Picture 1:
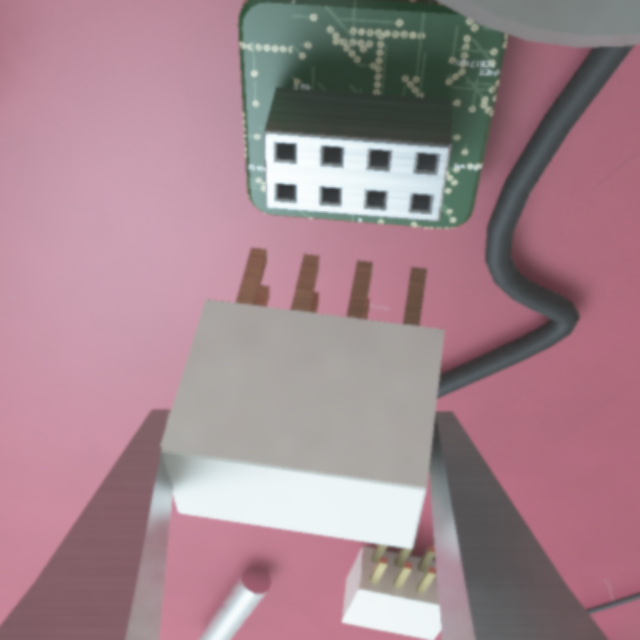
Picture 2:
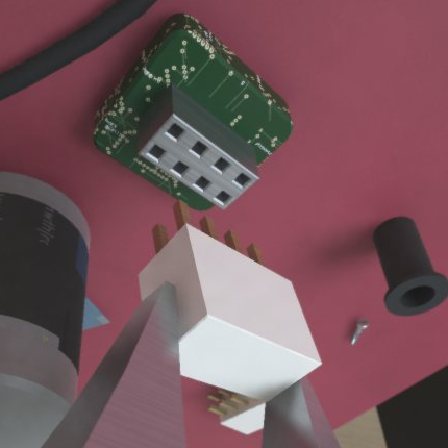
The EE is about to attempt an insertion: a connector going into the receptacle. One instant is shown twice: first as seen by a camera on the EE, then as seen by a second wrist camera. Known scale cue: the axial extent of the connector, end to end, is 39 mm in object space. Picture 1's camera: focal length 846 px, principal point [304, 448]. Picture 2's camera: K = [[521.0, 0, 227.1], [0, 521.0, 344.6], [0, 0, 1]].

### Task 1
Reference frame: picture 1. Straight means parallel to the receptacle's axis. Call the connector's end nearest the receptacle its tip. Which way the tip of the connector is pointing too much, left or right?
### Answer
It points too much to the right.
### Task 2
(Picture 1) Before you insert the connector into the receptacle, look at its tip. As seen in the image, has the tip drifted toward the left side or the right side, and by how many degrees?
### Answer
The right side, 3 degrees
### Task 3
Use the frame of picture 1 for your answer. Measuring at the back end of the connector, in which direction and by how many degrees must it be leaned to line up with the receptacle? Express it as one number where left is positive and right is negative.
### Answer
-3°
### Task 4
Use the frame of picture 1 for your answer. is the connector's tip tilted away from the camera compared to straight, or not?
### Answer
no
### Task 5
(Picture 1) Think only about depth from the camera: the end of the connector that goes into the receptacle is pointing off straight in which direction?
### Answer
Toward the camera
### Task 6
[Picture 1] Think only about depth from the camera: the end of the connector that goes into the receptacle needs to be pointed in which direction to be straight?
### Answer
Away from the camera
